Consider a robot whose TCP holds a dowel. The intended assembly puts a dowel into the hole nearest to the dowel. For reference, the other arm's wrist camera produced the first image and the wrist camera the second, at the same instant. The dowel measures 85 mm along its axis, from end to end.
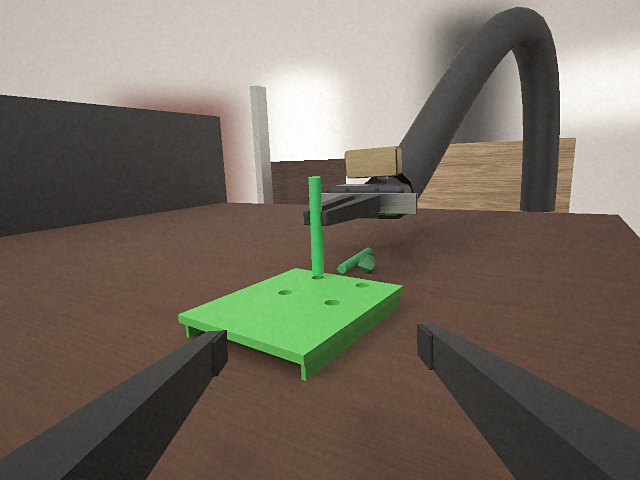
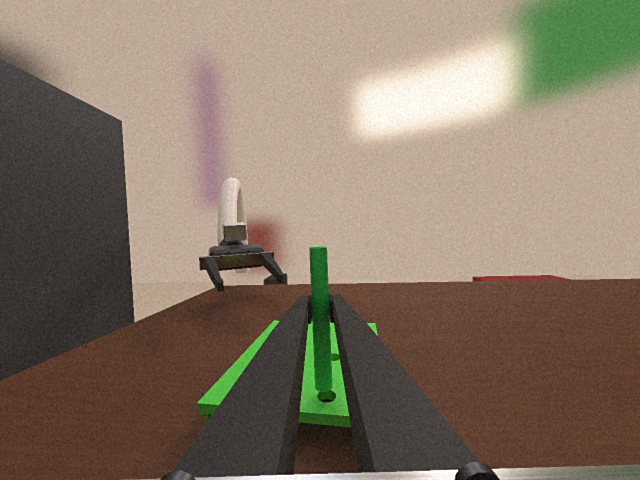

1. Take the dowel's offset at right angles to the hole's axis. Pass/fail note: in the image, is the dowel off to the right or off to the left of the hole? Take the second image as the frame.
Off to the left

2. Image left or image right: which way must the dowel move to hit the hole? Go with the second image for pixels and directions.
Image right

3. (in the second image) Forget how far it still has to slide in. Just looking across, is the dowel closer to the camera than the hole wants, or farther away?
farther away

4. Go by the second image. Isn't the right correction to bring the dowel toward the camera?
Yes

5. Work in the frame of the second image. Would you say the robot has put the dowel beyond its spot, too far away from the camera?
Yes
